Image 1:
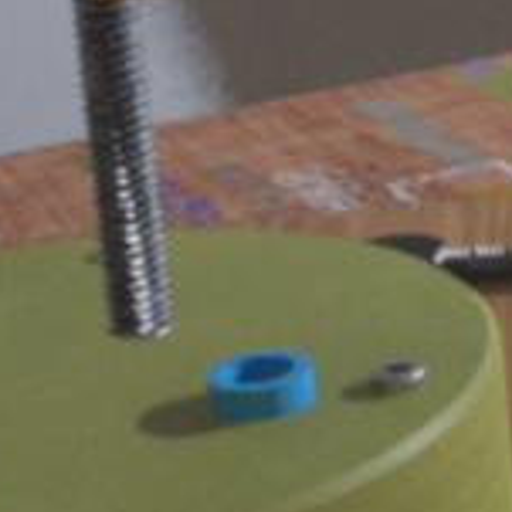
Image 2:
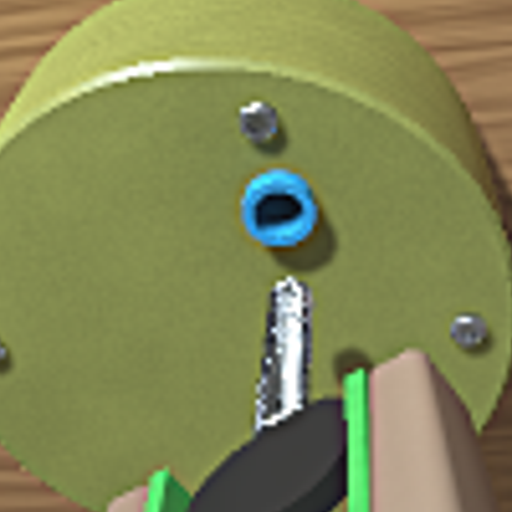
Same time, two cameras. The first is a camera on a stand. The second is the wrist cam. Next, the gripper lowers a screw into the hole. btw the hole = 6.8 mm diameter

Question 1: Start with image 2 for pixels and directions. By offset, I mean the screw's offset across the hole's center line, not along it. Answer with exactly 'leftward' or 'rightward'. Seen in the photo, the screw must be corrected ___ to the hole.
leftward
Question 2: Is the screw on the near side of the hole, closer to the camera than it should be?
No
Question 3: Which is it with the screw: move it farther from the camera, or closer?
Move it closer to the camera, 9.7 mm.
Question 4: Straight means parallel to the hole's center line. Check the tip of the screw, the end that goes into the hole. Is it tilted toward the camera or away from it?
Away from it
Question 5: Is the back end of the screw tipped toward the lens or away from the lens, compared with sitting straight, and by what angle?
Toward the lens, 4°
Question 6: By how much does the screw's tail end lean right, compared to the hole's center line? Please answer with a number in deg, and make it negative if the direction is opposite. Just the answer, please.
-1
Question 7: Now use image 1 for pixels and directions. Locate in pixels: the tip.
[139, 330]
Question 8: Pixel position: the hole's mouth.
[258, 369]
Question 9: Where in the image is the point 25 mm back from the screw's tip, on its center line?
[111, 59]
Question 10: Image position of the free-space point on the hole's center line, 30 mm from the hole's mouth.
[208, 48]
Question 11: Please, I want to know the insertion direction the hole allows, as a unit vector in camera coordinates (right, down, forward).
[0.07, 0.92, 0.40]
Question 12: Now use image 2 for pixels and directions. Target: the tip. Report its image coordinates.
[291, 298]
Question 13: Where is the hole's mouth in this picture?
[278, 214]
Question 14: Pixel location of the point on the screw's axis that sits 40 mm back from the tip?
[276, 487]
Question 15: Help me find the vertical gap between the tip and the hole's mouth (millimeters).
5.0 mm
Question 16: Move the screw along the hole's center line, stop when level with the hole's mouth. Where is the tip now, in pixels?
[292, 278]
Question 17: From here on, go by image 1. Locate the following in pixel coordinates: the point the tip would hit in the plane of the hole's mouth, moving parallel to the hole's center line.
[148, 381]
